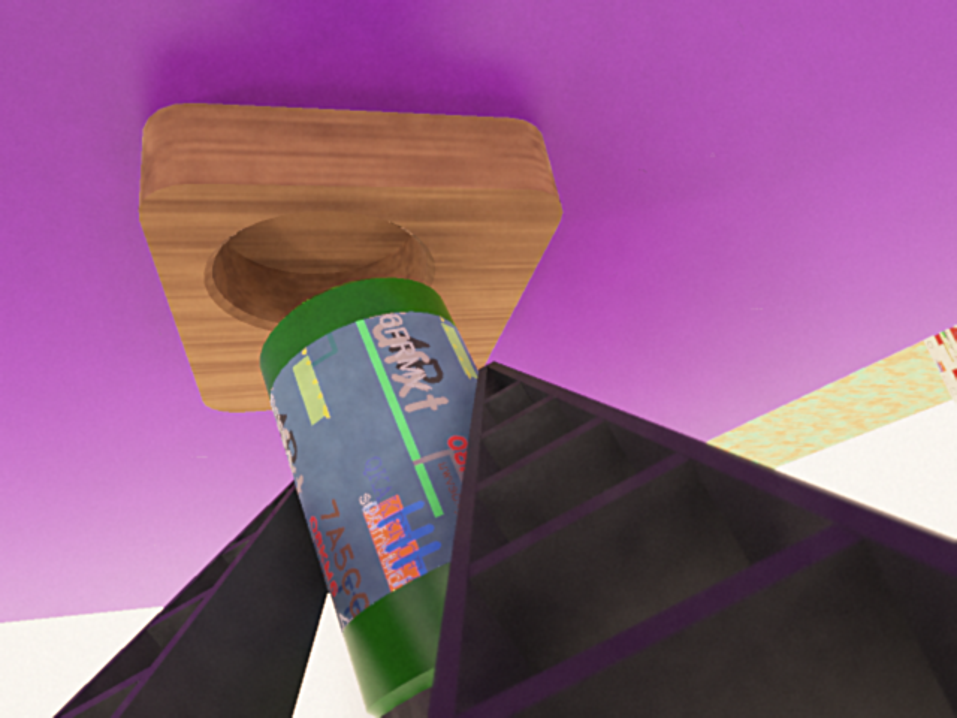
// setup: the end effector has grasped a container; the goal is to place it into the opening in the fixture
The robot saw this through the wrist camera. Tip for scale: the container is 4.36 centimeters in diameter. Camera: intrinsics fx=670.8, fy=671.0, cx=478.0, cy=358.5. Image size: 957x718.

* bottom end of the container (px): [354, 336]
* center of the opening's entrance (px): [324, 282]
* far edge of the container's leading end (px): [359, 380]
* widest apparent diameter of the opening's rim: 216 px
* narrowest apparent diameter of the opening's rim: 115 px
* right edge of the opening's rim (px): [427, 275]
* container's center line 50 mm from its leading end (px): [435, 537]
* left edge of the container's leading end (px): [267, 360]
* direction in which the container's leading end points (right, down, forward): [-0.40, -0.80, 0.46]
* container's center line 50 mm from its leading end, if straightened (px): [377, 559]
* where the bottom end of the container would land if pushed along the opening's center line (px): [348, 280]
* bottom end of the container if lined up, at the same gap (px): [329, 338]
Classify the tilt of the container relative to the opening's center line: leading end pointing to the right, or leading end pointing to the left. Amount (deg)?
left, 13°
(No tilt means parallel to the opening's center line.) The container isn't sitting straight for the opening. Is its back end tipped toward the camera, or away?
Toward
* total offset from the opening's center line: 5.7 mm
